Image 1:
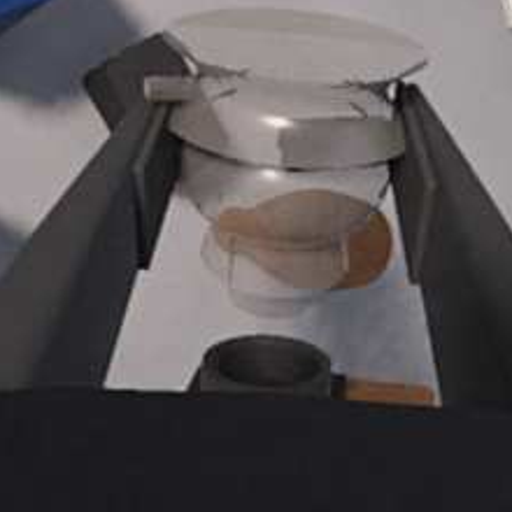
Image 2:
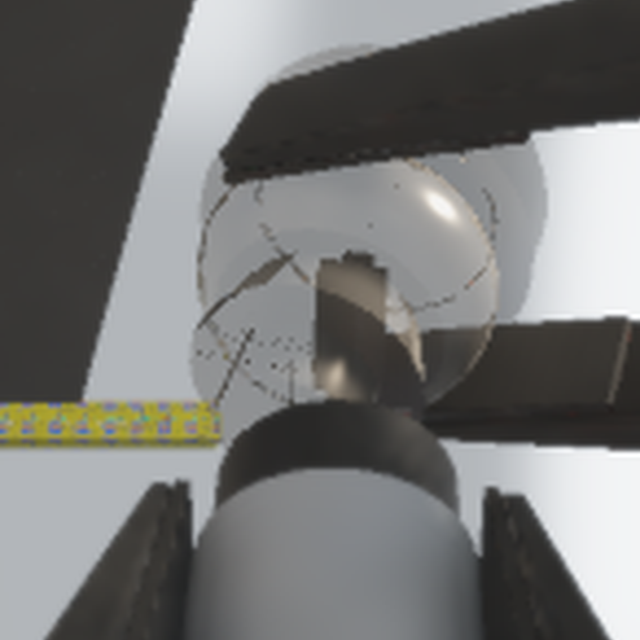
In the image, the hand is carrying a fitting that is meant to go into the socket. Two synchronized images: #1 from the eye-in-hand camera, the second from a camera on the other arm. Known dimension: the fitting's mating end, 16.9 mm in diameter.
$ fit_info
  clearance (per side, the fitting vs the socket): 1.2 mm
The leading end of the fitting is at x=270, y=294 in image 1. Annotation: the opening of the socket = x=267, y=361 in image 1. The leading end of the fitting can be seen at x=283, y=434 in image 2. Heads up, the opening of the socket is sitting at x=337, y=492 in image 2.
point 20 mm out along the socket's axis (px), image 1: x=271, y=264
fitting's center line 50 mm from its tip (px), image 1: x=296, y=45
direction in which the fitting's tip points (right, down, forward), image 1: [-0.08, 0.93, 0.36]
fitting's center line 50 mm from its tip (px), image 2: x=384, y=194
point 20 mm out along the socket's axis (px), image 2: x=340, y=371
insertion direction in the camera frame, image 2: [-0.03, 0.70, -0.71]
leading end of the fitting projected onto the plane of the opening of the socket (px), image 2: x=278, y=507
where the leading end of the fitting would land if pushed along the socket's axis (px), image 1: x=268, y=346
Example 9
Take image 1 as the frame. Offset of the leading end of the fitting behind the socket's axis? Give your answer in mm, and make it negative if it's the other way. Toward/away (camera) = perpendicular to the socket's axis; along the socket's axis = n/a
+6.5
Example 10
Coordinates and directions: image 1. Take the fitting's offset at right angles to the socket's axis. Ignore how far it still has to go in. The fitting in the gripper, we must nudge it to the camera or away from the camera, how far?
To the camera, 6.5 mm.
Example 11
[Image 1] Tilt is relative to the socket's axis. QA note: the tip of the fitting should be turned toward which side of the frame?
Right
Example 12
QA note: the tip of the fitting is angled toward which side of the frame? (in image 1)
Left
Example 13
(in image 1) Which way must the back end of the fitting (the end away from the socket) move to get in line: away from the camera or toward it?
Away from the camera
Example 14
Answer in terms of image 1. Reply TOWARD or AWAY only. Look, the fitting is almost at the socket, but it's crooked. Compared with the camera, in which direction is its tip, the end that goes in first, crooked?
AWAY
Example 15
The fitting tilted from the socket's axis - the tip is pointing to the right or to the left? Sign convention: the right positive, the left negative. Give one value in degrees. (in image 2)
-13
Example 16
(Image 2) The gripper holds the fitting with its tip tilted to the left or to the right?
The tip is tilted to the left.
